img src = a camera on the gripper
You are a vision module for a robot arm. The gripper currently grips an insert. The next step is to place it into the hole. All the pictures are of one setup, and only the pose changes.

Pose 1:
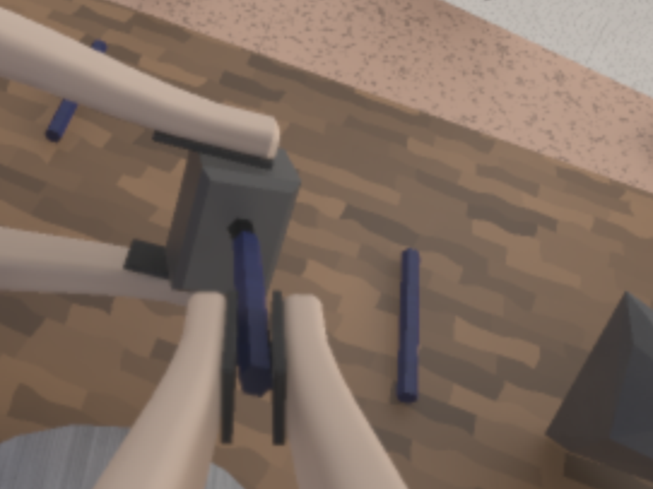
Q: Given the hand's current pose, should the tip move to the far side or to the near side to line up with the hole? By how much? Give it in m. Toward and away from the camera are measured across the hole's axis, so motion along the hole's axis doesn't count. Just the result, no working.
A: near side, 0.0013 m

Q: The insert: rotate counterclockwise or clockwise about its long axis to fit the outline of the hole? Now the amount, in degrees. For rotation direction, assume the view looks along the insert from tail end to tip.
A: counterclockwise, 1°

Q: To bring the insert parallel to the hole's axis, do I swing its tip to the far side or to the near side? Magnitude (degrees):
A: near side, 9°

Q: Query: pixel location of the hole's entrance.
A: (240, 230)

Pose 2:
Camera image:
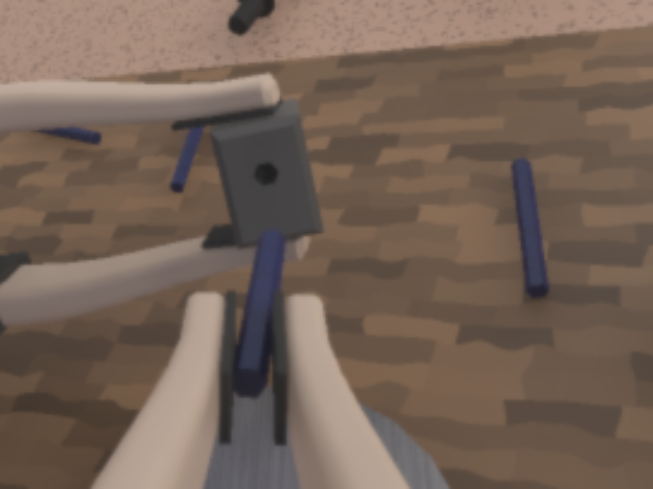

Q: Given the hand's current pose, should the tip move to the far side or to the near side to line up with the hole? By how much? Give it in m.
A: near side, 0.0074 m

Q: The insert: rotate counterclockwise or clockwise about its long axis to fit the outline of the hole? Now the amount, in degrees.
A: counterclockwise, 14°

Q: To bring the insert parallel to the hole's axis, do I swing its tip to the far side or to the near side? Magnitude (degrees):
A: far side, 3°

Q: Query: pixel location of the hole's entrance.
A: (266, 174)

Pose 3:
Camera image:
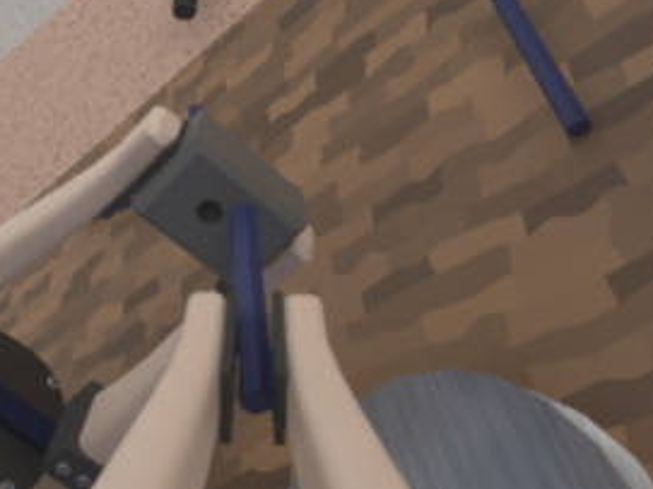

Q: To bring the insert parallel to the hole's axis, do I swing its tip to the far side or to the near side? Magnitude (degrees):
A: far side, 9°

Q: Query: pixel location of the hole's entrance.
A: (209, 212)

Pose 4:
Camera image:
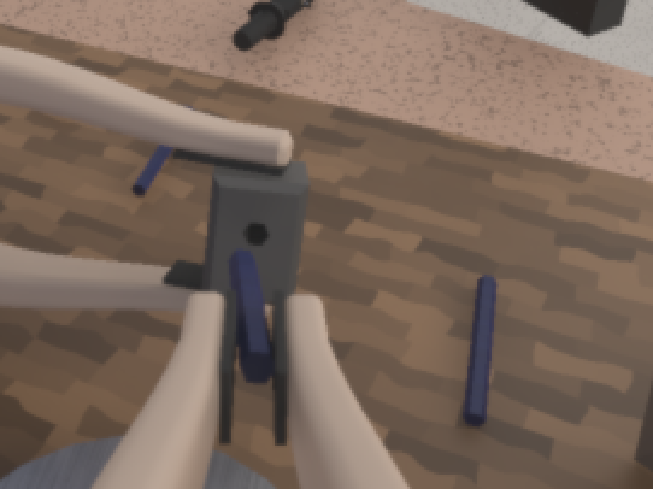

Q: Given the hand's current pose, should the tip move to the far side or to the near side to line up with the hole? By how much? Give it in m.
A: near side, 0.0007 m

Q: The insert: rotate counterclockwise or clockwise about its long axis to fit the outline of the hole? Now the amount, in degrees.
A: 0°

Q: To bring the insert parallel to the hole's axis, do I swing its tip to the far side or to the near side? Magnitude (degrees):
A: near side, 6°

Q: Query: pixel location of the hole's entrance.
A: (256, 234)

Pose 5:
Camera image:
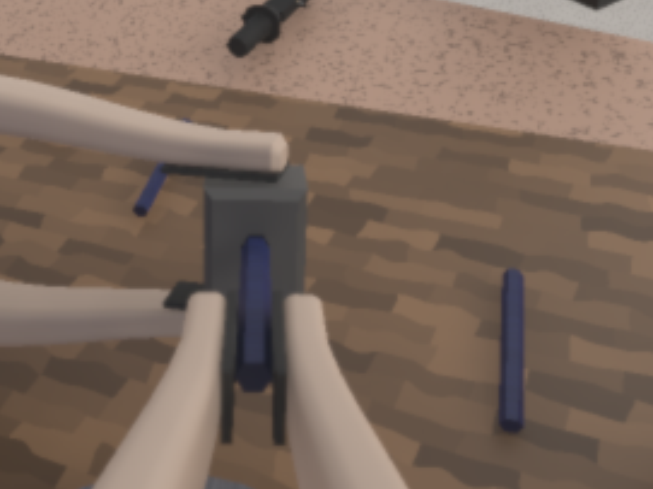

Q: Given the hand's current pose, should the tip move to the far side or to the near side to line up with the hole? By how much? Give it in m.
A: 0.0000 m

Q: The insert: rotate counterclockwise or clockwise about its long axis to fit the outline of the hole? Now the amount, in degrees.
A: 0°

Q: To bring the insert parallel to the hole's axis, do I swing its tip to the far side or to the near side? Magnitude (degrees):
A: 0°

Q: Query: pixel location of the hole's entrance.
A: (255, 247)

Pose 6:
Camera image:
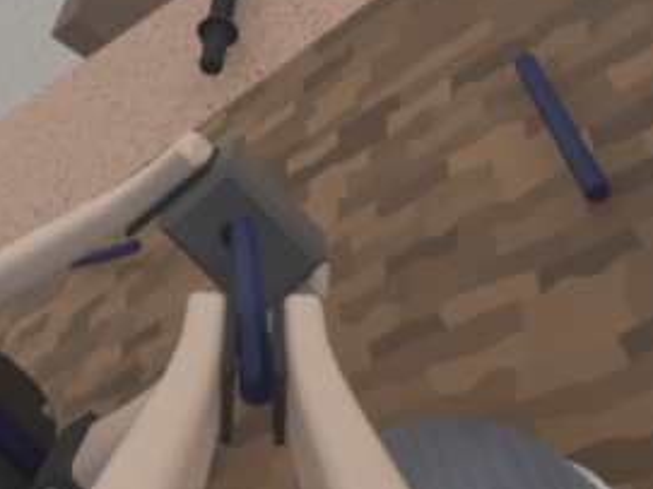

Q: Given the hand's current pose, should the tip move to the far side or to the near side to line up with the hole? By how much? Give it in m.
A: far side, 0.0031 m

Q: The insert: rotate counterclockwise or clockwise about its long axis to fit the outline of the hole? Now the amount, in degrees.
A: counterclockwise, 23°

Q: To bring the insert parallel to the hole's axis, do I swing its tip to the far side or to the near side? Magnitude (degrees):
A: far side, 8°

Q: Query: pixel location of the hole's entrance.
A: (232, 235)
